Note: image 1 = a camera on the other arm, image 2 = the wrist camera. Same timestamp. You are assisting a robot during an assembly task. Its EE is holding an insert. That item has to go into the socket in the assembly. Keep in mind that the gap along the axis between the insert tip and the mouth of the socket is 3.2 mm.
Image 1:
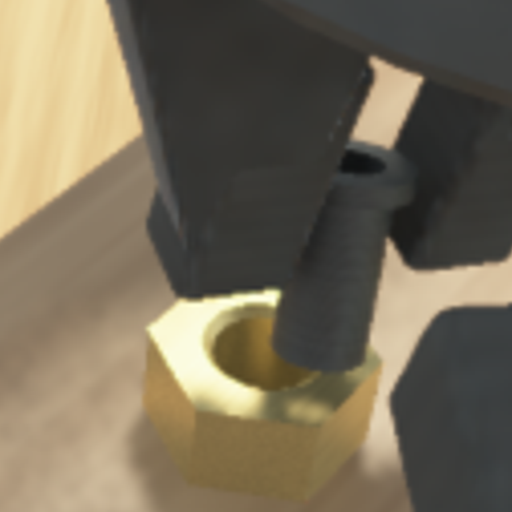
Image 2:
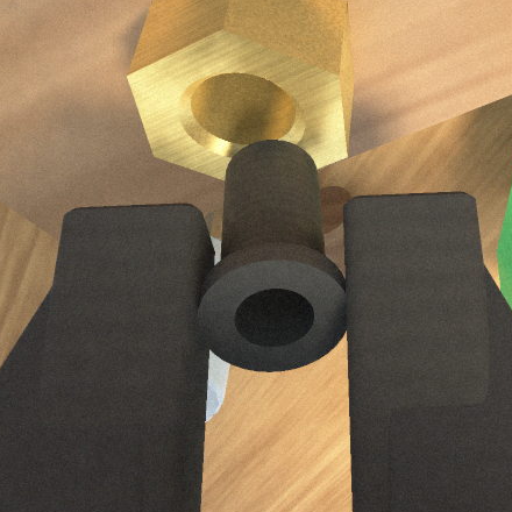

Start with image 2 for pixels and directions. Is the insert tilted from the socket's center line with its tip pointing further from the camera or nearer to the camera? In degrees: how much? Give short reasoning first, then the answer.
Tip at x=271, y=178
10 mm back along its center line: x=273, y=248
If it were straight, that would be at x=257, y=269
The difference has a component of 18.8 px nearer to the camera
At about 6.77 px/mm, that's 18.8 / 6.77 = 2.8 mm
Its tail end leans asin(2.8 / 10) = 16° that way, so its tip points further from the camera
Final answer: 16 deg further
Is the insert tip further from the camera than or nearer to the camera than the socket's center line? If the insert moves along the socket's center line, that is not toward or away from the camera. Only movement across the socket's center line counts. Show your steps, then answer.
Image 2: tip at x=271, y=178, socket at x=241, y=118
Image 1: tip at x=317, y=349, socket at x=265, y=345
Let g be the gap along the axis, d the offset away from image 2's camera, and s the offset to the right in image 2
s ≈ 3.6 mm
In image 2 it looks 4.9 mm out along the axis: 0.74 g + 0.67 d - 0.02 s = 4.9
In image 1 it looks 0.4 mm out along the axis: 0.72 g - 0.67 d + 0.21 s = 0.4
Solving: g = 3.2 mm, d = 3.9 mm
Final answer: Further
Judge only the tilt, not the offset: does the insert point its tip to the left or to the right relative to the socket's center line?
Left
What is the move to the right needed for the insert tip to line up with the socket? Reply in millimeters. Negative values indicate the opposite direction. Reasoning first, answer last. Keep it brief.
Tip at x=271, y=178, socket at x=241, y=118
Gap along the axis ≈ 3.2 mm
Pushed straight in, it lands at x=276, y=152
Its miss has a component of 39.6 px to the right
Scale that way ≈ 10.88 px/mm
Offset = 39.6 / 10.88 = 3.6 mm
Final answer: -3.6
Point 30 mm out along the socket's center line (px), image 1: x=304, y=82
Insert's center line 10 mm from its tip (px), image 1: x=335, y=248
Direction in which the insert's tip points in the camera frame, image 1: [-0.08, 0.92, 0.38]
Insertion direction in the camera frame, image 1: [0.00, 0.78, 0.63]
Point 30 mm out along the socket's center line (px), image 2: x=177, y=437
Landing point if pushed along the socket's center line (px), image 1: x=313, y=373
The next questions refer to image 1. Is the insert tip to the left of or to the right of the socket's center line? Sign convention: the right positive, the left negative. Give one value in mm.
4.7
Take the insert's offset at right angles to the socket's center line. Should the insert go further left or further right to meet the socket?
left
